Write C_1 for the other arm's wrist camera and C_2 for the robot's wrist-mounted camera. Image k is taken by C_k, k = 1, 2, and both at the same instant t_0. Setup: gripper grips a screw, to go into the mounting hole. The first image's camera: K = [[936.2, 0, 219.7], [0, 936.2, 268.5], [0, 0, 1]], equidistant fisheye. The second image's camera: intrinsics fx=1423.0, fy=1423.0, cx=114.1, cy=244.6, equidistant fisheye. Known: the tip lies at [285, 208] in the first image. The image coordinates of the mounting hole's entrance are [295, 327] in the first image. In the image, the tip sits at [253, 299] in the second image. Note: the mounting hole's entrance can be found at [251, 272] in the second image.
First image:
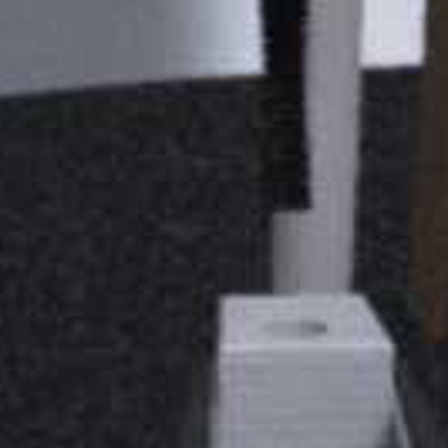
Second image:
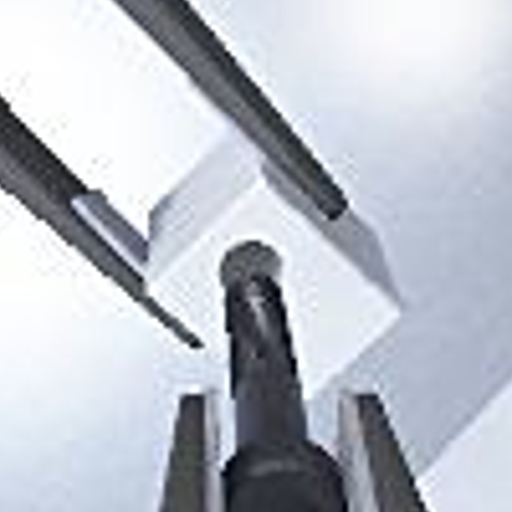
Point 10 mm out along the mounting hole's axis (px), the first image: [296, 259]
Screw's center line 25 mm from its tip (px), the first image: [284, 24]
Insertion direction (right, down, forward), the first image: [0.01, 0.98, 0.20]
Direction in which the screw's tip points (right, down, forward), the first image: [0.01, 0.98, 0.20]
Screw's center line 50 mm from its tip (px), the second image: [280, 493]
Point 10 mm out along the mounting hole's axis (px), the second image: [255, 298]
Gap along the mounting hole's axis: 17.5 mm
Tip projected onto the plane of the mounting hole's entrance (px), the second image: [247, 252]
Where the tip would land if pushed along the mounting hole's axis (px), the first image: [285, 332]
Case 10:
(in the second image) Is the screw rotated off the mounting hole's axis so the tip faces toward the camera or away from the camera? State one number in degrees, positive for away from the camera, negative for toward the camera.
0
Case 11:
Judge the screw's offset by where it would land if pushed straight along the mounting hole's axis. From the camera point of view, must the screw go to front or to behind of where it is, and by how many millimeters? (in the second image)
To behind, 3.0 mm
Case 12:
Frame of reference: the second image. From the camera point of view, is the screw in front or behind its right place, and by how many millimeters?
In front, 3.0 mm
